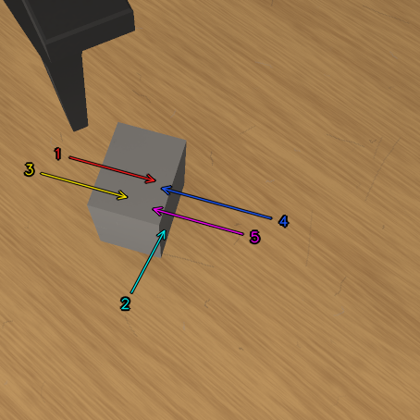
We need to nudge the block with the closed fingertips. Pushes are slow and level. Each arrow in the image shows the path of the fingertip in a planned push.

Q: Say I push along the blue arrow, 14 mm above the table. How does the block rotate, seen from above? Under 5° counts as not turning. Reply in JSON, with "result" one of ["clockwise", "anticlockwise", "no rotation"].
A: {"result": "anticlockwise"}
